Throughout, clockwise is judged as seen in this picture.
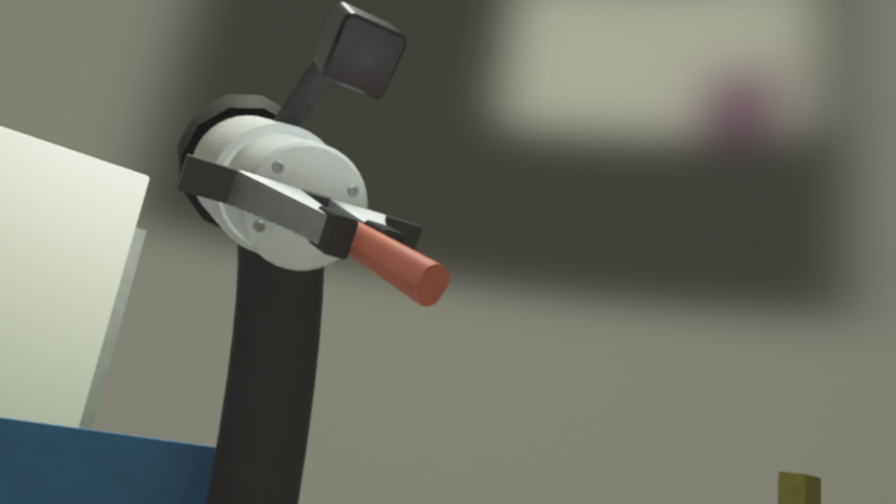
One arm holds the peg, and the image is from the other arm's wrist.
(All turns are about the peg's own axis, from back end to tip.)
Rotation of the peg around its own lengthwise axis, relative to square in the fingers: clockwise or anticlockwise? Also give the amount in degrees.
15° clockwise

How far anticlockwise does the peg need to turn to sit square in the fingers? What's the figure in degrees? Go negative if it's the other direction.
+15
